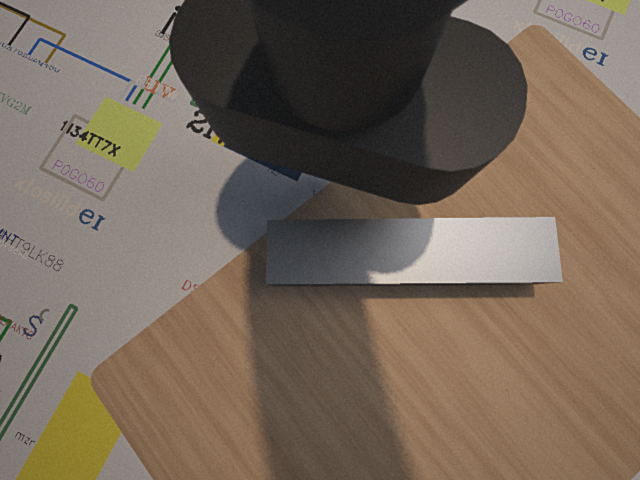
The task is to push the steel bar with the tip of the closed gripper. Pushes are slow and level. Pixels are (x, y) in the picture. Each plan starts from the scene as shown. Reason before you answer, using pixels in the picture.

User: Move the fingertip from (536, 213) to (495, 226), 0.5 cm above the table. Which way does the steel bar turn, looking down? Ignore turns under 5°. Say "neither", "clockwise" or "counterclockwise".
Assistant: Center of mass: (406, 253)
The line of the push goes through the center of mass.
That leaves almost no lever to turn it.
Answer: neither

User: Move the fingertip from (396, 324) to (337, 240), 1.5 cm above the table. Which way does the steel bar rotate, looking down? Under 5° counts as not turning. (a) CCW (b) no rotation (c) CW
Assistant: Center of mass: (406, 253)
Looking along the push, its line passes 3.0 cm left of the center of mass.
Pushing on the left turns it clockwise.
Answer: c

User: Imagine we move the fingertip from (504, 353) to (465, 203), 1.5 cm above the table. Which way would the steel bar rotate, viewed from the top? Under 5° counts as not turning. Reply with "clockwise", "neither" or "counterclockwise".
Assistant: Center of mass: (406, 253)
Looking along the push, its line passes 4.3 cm right of the center of mass.
Pushing on the right turns it counterclockwise.
Answer: counterclockwise

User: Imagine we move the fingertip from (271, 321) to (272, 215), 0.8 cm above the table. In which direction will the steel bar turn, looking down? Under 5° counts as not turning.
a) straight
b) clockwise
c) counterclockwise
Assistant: Center of mass: (406, 253)
Looking along the push, its line passes 8.4 cm left of the center of mass.
Pushing on the left turns it clockwise.
Answer: b

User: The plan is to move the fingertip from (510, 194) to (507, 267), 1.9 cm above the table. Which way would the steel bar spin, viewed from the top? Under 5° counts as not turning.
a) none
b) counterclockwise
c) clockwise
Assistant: Center of mass: (406, 253)
Looking along the push, its line passes 6.0 cm left of the center of mass.
Pushing on the left turns it clockwise.
Answer: c
